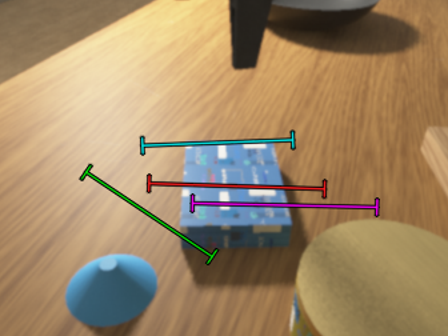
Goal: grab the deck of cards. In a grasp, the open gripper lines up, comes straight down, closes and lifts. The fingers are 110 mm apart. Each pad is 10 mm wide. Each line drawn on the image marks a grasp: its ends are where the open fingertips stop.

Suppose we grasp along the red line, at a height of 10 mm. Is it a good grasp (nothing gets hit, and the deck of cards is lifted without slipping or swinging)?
Yes.
